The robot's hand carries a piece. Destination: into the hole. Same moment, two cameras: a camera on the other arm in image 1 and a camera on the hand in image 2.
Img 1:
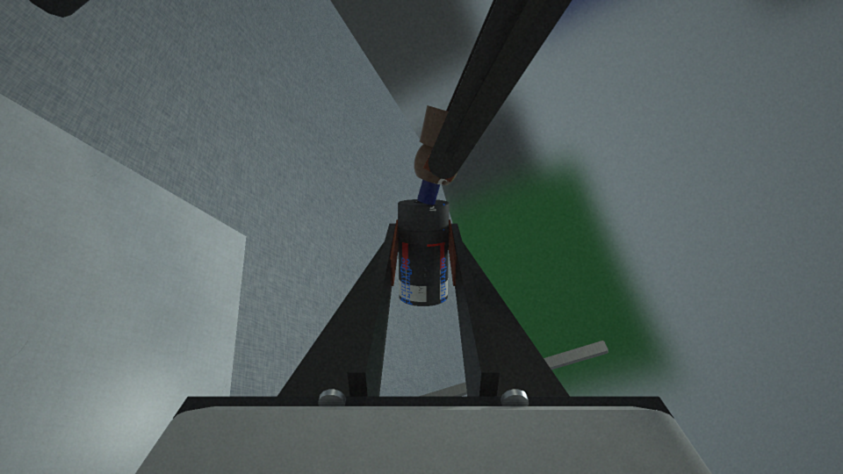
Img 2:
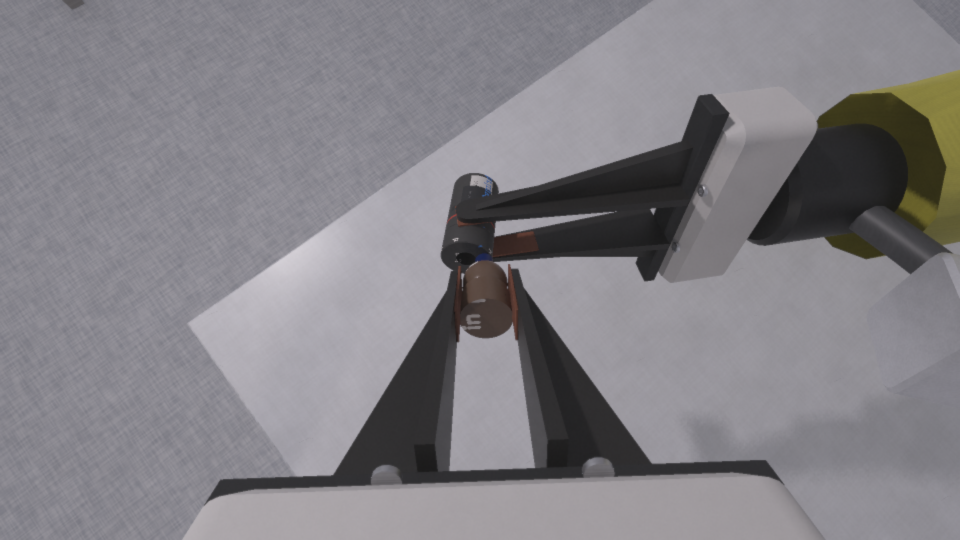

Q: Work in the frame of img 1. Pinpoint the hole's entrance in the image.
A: [423, 202]
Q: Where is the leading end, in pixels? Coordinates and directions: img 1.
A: [425, 201]
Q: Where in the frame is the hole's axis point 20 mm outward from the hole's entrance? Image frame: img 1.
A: [423, 152]
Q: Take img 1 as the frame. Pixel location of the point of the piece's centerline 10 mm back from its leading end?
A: [432, 177]
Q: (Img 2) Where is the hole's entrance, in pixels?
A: [466, 259]
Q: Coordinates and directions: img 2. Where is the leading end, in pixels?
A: [484, 260]
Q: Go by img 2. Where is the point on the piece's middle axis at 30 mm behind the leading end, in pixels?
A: [486, 310]
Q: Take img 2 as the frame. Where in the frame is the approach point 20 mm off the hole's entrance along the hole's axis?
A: [460, 299]
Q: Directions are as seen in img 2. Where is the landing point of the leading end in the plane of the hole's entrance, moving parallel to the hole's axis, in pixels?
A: [484, 258]
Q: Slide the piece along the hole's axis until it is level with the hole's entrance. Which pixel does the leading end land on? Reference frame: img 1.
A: [425, 204]
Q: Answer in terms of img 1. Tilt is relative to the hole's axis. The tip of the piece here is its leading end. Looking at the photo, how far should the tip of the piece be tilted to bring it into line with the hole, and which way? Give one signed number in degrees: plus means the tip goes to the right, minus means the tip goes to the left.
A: 15.4°
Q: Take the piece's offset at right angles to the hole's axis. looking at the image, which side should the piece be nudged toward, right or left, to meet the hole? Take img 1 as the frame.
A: left
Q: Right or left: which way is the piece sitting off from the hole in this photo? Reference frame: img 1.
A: right
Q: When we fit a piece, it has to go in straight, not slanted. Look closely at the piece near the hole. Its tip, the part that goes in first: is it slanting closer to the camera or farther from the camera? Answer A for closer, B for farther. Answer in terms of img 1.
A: B
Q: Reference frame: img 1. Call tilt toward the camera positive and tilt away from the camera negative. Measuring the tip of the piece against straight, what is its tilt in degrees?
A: -7.0°
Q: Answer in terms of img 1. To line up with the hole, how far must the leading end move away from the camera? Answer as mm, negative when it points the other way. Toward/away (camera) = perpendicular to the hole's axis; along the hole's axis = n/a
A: 7.5
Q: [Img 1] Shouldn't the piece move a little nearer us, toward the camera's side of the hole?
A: No
